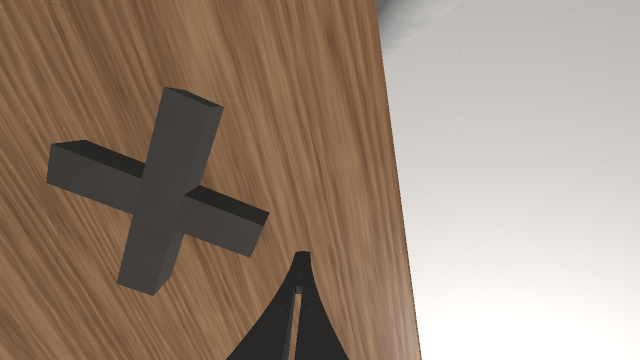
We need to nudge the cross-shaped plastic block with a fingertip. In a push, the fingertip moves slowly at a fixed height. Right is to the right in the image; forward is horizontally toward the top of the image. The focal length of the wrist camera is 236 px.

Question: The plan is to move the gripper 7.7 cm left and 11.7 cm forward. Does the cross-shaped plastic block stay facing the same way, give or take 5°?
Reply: No.
